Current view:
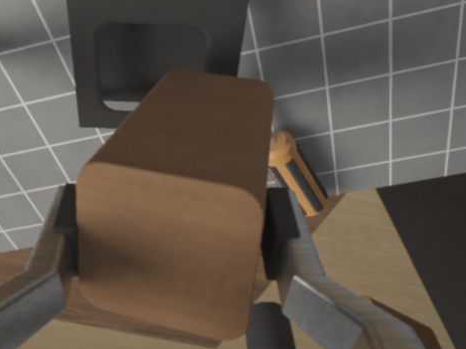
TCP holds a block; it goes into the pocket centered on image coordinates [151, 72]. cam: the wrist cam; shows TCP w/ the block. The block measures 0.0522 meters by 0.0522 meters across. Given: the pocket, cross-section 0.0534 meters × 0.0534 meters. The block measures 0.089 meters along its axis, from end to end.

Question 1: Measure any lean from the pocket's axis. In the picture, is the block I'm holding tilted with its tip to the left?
No
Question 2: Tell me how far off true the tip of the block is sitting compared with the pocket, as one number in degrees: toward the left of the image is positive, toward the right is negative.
-13°
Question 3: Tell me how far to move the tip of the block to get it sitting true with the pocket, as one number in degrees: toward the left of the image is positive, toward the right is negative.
13°
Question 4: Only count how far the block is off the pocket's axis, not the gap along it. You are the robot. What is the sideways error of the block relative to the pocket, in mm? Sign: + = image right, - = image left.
+29.9 mm
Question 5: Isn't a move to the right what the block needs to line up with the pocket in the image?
No
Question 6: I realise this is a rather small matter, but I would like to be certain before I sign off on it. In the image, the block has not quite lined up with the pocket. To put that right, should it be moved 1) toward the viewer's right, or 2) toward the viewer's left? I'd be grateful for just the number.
2
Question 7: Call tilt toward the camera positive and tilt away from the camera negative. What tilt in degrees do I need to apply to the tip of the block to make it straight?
+15°
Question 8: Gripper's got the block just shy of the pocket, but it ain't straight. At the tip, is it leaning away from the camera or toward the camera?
Away
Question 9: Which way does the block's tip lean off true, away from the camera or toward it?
Away
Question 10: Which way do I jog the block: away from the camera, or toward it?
toward
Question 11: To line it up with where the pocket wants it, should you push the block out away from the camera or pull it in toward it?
Pull in
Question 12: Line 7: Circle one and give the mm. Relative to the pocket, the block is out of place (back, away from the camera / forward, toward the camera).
Back, away from the camera, 13.0 mm
